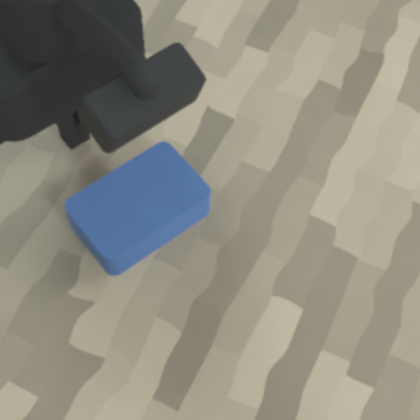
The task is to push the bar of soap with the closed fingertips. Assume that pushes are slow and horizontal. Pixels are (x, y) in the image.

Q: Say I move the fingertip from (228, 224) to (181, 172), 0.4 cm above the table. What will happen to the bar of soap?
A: It slides, and turns counterclockwise by about 40° (seen from above).
